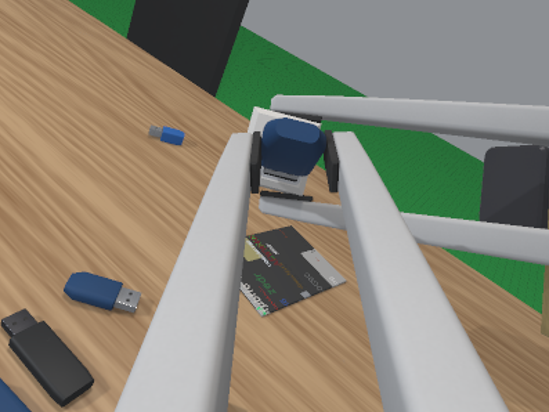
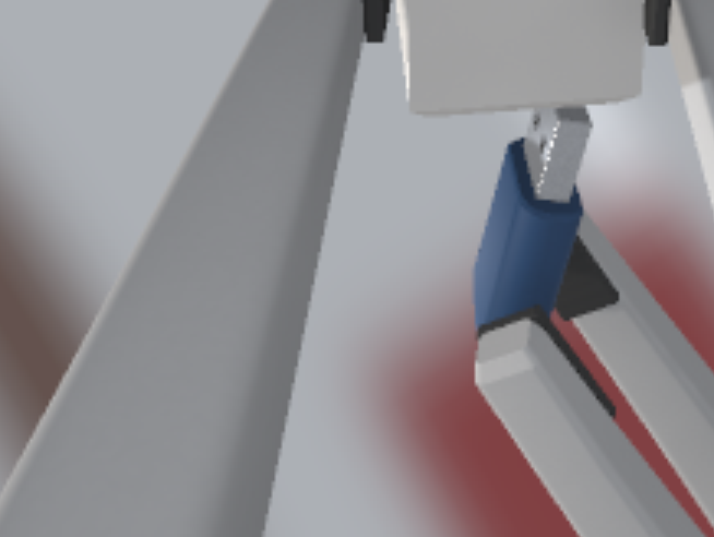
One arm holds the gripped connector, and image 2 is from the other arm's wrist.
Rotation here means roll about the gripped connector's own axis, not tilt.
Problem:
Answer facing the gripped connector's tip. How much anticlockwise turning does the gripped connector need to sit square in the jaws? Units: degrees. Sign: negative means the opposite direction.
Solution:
-13

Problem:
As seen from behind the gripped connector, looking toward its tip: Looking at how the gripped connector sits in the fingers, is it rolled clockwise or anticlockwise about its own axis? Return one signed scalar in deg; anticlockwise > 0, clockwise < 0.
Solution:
-13

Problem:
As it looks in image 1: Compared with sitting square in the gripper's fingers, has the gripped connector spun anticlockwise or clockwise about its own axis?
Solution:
clockwise

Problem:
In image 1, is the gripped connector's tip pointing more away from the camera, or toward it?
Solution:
away
